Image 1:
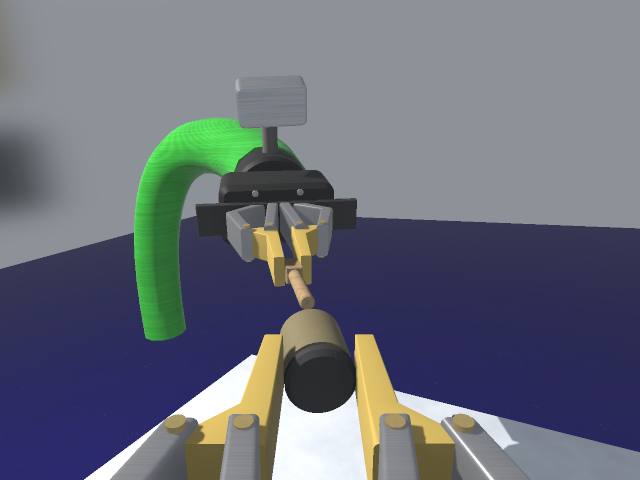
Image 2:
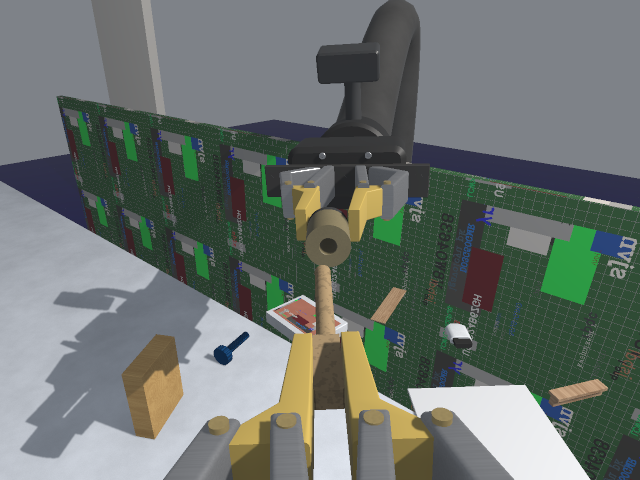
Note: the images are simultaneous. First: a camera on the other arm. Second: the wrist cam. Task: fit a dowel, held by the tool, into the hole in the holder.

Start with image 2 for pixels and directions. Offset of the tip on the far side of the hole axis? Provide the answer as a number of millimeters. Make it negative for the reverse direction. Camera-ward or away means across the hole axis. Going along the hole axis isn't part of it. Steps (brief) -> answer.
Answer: Image 2: tip at [322, 271], hole at [328, 246]
Image 1: tip at [307, 303], hole at [310, 336]
Let g be the gap along the axis, d the offset away from image 2's camera, and s the offset to the right in image 2
s ≈ -2.5 mm
In image 2 it looks 10.8 mm out along the axis: 0.4 g + 0.92 d + 0.01 s = 10.8
In image 1 it looks 14.4 mm out along the axis: 0.49 g - 0.86 d + 0.14 s = 14.4
Solving: g = 28.8 mm, d = -0.7 mm
So: -0.7

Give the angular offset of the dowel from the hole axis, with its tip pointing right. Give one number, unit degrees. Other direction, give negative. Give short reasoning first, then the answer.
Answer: Tip at [322, 271]
50 mm back along its center line: [326, 348]
If it were straight, that would be at [320, 337]
The difference has a component of 6.2 px right
At about 2.95 px/mm, that's 6.2 / 2.95 = 2.1 mm
Its rear end leans asin(2.1 / 50) = 2° that way, so its tip points left
So: -2

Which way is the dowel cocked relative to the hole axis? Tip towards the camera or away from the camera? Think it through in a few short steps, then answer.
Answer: Tip at [322, 271]
50 mm back along its center line: [326, 348]
If it were straight, that would be at [320, 337]
The difference has a component of 11.4 px away from the camera
At about 2.44 px/mm, that's 11.4 / 2.44 = 4.7 mm
Its rear end leans asin(4.7 / 50) = 5° that way, so its tip points towards the camera
So: Towards
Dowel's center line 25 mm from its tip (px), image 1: [300, 287]
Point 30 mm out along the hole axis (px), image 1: [301, 304]
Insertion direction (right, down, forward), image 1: [0.14, 0.29, -0.95]
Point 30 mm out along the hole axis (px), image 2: [328, 273]
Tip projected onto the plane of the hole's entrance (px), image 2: [323, 245]
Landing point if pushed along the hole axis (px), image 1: [316, 334]

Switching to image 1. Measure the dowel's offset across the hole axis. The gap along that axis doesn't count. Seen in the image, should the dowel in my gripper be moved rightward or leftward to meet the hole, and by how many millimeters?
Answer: Leftward, 2.6 mm

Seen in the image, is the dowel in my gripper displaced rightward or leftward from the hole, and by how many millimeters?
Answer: Rightward, 2.6 mm

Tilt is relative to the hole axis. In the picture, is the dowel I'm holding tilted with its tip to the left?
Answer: No

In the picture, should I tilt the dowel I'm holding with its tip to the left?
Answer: Yes
